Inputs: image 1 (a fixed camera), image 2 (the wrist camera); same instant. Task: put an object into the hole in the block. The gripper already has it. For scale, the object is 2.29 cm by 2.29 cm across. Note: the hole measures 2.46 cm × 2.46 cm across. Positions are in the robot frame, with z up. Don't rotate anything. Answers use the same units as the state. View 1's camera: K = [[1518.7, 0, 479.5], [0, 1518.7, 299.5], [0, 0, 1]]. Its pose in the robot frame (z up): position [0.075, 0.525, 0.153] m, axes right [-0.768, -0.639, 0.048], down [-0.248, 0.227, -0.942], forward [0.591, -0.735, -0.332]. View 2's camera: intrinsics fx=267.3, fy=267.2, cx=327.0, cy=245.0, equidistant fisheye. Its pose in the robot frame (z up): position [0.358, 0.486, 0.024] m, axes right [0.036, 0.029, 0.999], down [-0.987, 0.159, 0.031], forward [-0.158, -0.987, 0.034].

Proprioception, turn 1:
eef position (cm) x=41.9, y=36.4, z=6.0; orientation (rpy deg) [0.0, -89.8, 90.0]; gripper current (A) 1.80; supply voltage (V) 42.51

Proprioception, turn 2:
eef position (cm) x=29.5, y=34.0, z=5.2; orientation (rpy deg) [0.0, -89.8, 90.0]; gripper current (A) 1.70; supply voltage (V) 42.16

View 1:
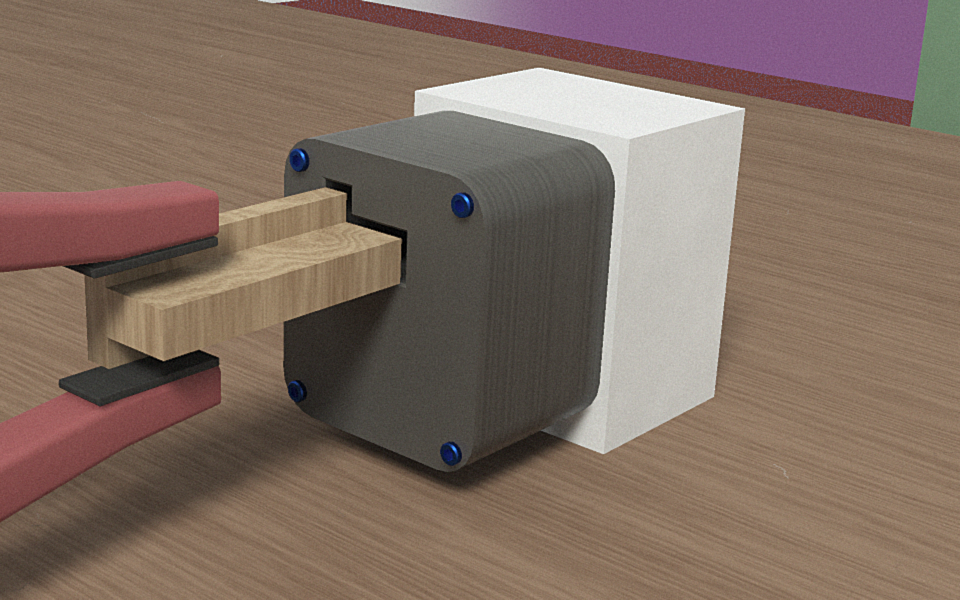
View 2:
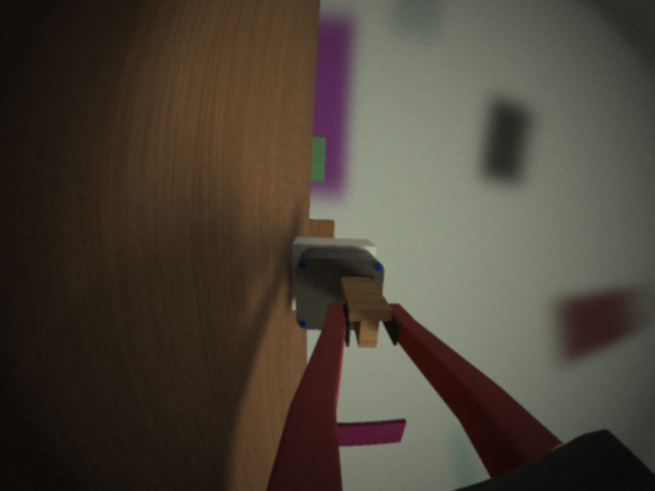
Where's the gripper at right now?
x=29.5, y=34.0, z=5.2
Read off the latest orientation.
[0.0, -89.8, 90.0]
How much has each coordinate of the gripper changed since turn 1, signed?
x=-12.4, y=-2.4, z=-0.8
